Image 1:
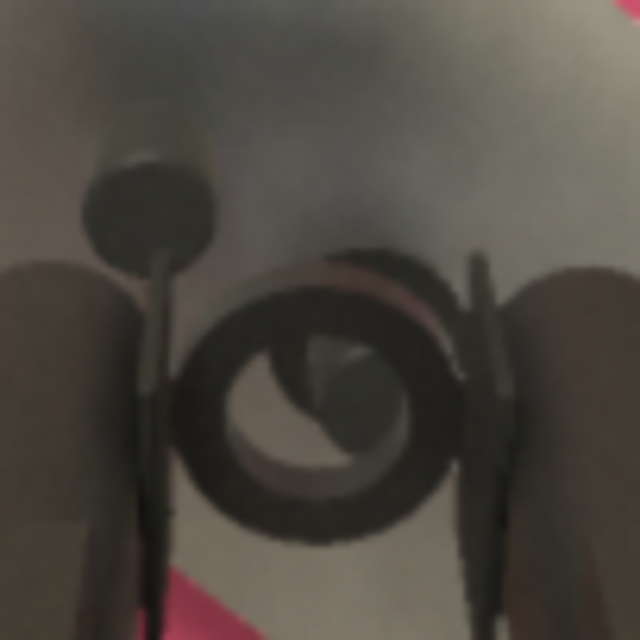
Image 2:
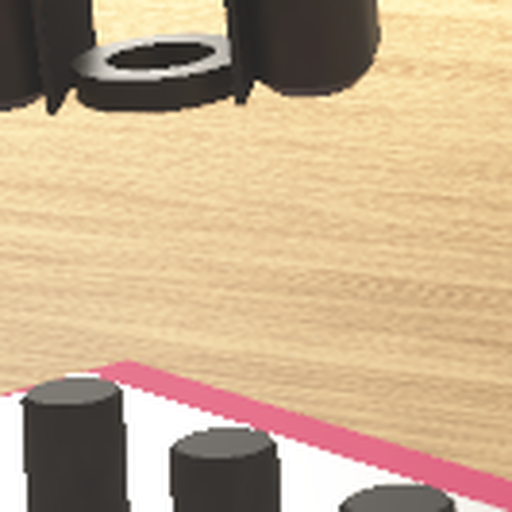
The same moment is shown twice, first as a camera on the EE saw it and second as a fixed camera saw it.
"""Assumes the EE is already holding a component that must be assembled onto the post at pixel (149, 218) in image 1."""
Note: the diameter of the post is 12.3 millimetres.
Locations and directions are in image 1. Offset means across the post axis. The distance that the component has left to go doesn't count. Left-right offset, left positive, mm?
-12.7 mm

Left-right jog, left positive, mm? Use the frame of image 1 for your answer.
12.7 mm

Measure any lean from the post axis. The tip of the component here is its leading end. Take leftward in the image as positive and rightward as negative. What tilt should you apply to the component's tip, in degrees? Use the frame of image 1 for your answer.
3°

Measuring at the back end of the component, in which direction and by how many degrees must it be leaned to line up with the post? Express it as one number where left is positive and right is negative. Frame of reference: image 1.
-3°

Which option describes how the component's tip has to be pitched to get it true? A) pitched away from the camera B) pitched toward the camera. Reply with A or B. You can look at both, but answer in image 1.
A
